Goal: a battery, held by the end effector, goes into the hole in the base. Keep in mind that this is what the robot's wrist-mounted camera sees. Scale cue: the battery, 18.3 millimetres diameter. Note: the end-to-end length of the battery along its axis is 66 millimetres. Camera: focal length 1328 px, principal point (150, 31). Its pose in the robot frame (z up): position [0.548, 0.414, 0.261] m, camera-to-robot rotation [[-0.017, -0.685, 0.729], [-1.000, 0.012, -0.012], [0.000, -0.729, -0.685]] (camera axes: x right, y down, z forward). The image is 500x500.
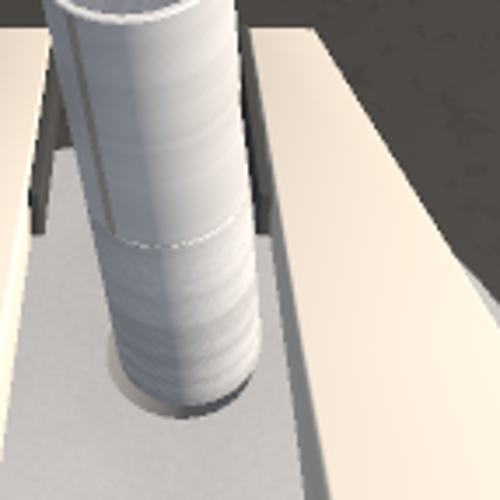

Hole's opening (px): (180, 351)
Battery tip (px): (189, 342)
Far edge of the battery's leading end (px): (190, 283)
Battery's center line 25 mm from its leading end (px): (171, 220)
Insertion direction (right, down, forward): [0.00, 0.73, 0.68]
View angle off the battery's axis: 33 deg
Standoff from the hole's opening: 0.005 m
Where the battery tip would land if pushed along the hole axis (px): (188, 362)
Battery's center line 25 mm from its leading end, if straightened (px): (193, 218)
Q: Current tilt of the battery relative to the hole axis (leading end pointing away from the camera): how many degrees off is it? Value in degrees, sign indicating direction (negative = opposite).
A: 1
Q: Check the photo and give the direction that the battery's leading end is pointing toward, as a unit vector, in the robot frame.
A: [0.00, -0.10, -0.99]
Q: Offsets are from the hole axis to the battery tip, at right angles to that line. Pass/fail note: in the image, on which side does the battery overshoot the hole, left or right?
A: Right
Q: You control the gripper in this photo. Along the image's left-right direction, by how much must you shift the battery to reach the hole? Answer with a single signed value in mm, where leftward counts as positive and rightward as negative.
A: +1 mm
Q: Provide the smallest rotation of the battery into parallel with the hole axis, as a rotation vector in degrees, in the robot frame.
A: [6, 0, 0]
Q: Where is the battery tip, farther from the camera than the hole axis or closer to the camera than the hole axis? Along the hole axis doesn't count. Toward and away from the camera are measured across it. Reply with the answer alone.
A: Closer
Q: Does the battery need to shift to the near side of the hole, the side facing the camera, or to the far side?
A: far
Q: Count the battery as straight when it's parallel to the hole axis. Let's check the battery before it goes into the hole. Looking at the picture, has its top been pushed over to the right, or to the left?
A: Left
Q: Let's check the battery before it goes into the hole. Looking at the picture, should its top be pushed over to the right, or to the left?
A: Right
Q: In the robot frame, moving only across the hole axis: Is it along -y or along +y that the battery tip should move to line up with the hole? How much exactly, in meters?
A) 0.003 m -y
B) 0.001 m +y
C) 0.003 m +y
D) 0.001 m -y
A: B
